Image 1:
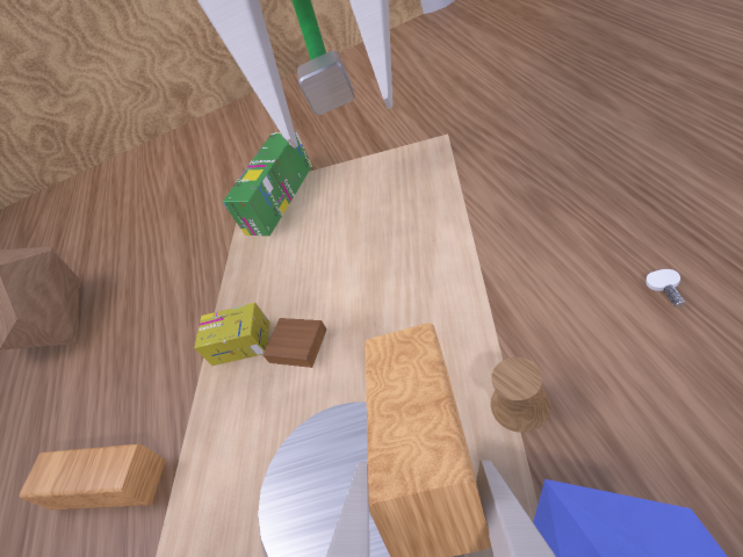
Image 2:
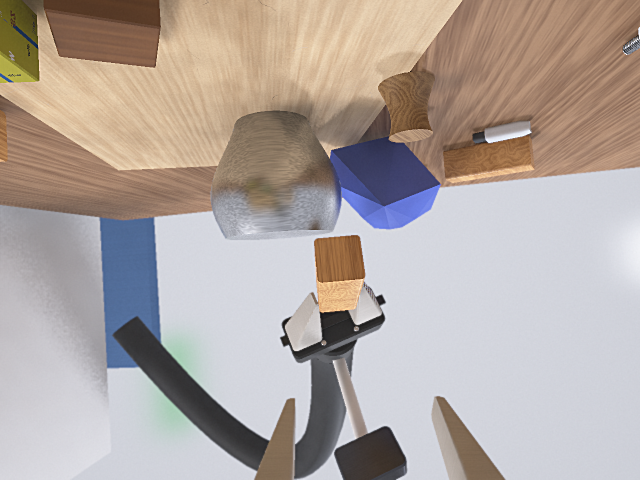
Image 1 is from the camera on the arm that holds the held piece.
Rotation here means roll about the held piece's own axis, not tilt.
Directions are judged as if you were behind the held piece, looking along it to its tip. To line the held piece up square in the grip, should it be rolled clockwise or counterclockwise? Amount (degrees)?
clockwise, 18°

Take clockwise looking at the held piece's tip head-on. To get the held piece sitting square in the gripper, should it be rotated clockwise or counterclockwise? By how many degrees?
counterclockwise, 18°
